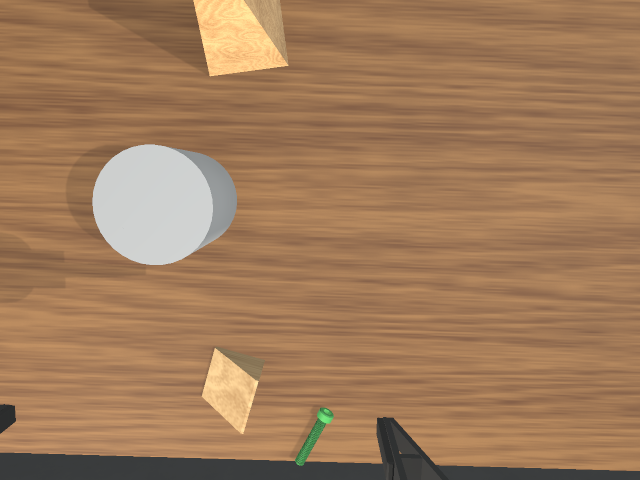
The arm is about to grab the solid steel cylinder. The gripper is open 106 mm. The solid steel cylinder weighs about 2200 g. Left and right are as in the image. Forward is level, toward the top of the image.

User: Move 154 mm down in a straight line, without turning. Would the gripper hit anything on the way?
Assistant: No.
